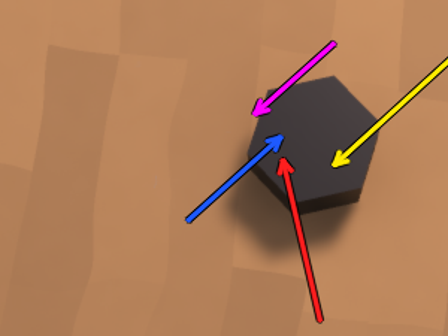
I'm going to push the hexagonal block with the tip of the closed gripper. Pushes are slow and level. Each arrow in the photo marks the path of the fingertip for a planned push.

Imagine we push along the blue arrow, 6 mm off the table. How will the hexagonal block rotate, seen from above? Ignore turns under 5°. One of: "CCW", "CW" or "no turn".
CW
